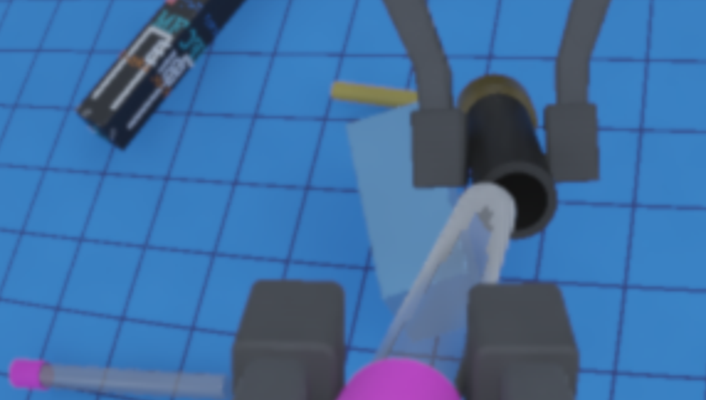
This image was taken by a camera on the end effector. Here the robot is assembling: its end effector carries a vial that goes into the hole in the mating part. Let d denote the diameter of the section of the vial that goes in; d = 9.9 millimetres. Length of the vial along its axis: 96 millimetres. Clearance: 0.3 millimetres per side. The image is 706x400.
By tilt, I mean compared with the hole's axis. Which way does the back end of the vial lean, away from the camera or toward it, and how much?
Toward the camera, 9.1 degrees.
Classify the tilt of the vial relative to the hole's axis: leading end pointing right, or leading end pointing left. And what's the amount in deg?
7.4 degrees right
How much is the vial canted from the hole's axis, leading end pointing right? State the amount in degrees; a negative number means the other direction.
7.4
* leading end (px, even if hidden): [486, 211]
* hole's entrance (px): [516, 201]
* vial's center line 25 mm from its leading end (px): [469, 252]
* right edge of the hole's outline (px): [547, 194]
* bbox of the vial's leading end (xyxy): [459, 185, 512, 237]
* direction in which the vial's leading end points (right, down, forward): [0.19, -0.12, 0.98]
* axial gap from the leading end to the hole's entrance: 1 mm
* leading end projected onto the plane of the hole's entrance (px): [485, 209]
